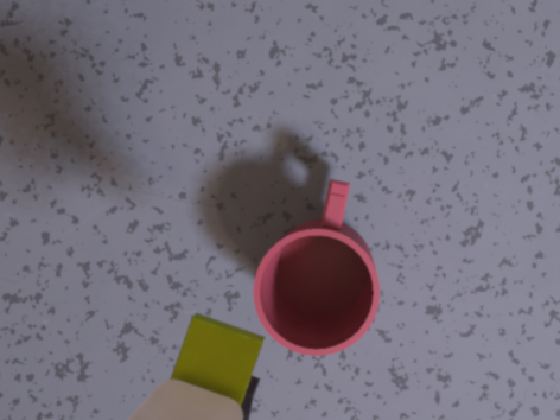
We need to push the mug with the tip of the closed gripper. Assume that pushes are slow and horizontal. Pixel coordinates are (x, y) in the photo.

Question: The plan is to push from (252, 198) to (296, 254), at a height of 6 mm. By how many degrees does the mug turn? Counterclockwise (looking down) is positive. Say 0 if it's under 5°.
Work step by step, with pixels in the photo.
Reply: In the photo, it goes mostly down.
The center of mass is at (322, 268). Projected to the push's height, it's at (324, 261).
The push's line passes left of the center of mass.
Pushing down, left of the center of mass, turns it counterclockwise.
Answer: 31
